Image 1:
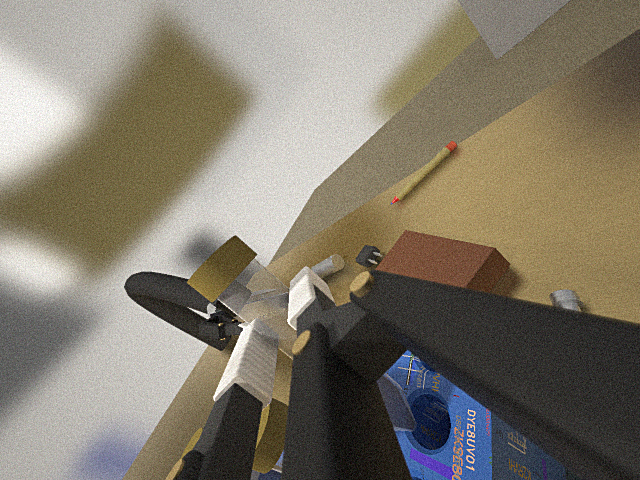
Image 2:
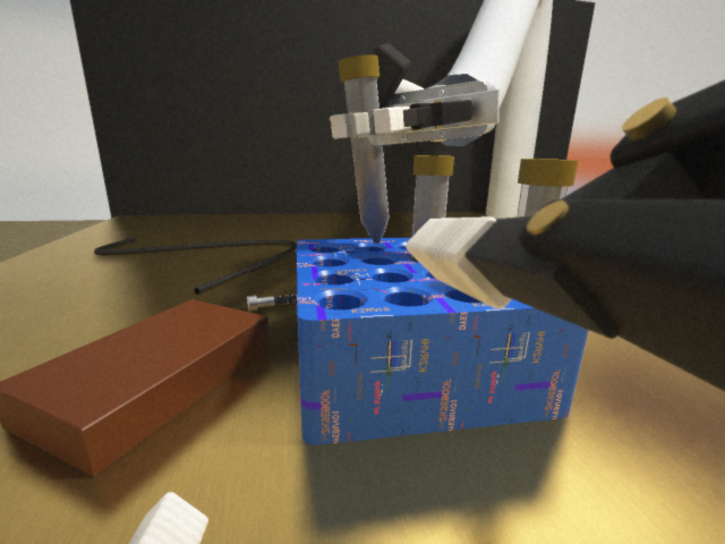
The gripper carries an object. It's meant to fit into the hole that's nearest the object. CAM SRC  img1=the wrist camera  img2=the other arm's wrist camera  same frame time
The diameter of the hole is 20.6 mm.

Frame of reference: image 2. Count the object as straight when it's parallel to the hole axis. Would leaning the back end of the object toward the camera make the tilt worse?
Yes

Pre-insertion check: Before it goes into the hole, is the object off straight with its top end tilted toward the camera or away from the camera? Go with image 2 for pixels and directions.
Its top end is tilted 4° toward the camera.

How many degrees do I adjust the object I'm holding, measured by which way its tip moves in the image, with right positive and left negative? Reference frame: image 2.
-8°

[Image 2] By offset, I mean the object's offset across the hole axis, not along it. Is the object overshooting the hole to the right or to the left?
right

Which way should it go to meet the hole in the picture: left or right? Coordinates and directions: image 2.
Left

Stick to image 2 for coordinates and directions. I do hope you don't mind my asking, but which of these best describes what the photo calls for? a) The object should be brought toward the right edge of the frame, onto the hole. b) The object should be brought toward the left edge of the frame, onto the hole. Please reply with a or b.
b

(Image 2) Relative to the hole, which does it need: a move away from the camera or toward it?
away

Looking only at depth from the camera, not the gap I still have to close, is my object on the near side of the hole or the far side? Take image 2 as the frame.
It's on the near side.

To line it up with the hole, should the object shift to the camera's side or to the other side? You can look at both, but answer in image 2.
the other side
